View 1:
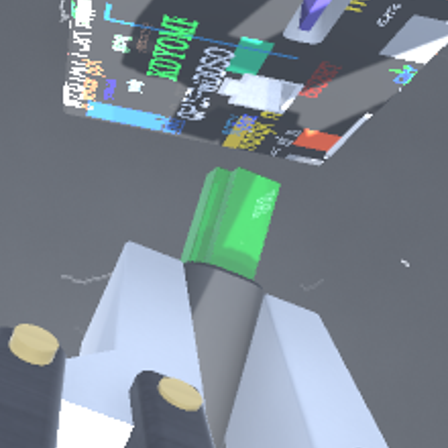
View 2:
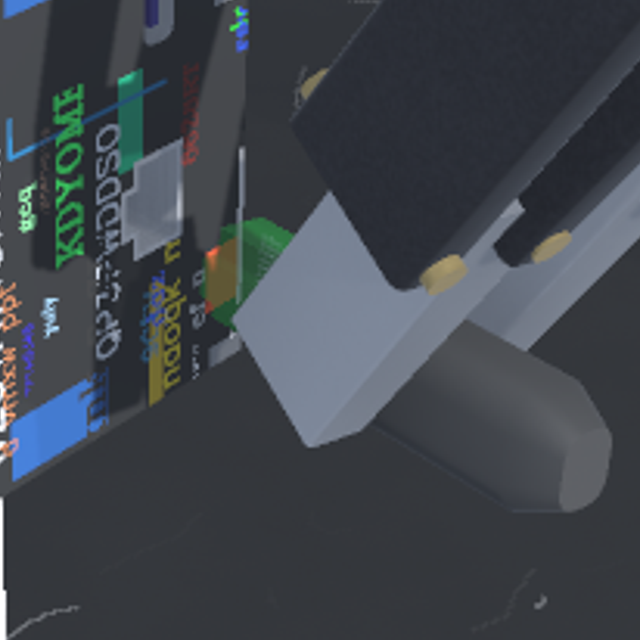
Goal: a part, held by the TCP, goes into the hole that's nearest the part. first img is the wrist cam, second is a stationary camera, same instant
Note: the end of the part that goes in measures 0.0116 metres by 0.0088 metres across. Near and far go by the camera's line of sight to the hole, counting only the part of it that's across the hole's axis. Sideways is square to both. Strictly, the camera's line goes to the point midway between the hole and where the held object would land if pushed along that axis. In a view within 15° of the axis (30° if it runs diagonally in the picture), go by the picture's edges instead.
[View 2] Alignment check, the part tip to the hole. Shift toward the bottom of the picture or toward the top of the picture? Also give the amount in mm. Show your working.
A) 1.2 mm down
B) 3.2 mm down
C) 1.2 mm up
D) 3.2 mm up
Leading end at (235, 265), hole at (157, 199)
Gap along the axis ≈ 12.7 mm
Pushed straight in, it lands at (157, 228)
Its miss has a component of 26.5 px toward the bottom of the picture
Scale that way ≈ 8.22 px/mm
Offset = 26.5 / 8.22 = 3.2 mm
Answer: D
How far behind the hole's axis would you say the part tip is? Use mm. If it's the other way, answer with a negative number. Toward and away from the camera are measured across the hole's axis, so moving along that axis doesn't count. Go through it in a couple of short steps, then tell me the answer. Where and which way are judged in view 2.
View 2: leading end at (235, 265), hole at (157, 199)
View 1: leading end at (246, 182), hole at (264, 94)
Let g be the gap along the axis, d the offset away from view 2's camera, and s the offset downward in view 2
s ≈ 3.2 mm
In view 2 it looks 11.8 mm out along the axis: 0.81 g + 0.58 d = 11.8
In view 1 it looks -0.7 mm across the axis (right is positive): 0.67 d - 0.74 s = -0.7
Solving: g = 12.8 mm, d = 2.5 mm
Answer: 2.5
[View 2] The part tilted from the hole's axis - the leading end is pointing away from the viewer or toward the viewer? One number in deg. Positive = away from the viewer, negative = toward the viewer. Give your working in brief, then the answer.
Leading end at (235, 265)
50 mm back along its center line: (542, 444)
If it were straight, that would be at (581, 430)
The difference has a component of 26.4 px toward the viewer
At about 4.18 px/mm, that's 26.4 / 4.18 = 6.3 mm
Its rear end leans asin(6.3 / 50) = 7° that way, so its leading end points away from the viewer
Answer: 7
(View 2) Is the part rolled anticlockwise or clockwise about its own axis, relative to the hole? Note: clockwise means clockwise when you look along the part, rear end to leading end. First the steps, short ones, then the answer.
Across its leading end, its midline runs from (230, 309) to (240, 221)
Matched to the hole, that would run from (235, 307) to (235, 223)
So it's rolled about 8° clockwise
Answer: clockwise
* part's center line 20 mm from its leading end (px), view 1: (208, 312)
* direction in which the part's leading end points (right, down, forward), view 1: [0.32, -0.88, 0.36]
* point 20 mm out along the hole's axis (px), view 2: (282, 257)
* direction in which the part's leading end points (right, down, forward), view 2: [-0.65, -0.27, 0.71]
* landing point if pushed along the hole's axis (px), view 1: (258, 102)
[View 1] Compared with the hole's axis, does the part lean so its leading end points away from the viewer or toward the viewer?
away
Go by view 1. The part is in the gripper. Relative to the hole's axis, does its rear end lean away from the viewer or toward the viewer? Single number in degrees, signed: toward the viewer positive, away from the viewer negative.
3
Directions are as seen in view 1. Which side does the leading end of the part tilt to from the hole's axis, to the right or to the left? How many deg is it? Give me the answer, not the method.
right, 7 degrees
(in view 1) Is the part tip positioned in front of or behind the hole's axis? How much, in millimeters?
behind, 4.1 mm
